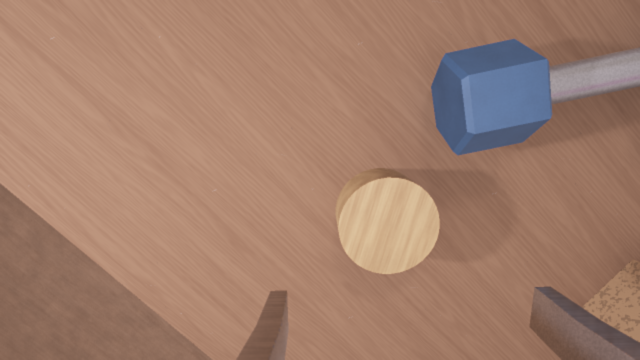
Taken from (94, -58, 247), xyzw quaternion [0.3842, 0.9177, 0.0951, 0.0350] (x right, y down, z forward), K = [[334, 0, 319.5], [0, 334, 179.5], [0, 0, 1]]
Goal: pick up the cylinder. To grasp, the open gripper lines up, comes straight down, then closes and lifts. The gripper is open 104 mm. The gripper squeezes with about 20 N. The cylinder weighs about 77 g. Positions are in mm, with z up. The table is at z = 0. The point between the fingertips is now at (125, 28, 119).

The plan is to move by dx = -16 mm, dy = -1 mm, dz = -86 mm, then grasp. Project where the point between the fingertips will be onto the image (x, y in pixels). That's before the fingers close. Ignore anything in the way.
(391, 219)

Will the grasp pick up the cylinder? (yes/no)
yes

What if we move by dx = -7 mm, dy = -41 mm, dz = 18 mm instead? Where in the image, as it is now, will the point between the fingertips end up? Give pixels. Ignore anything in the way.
(360, 250)

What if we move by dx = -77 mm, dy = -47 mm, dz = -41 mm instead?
(438, 99)

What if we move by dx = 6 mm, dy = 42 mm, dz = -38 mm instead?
(433, 322)
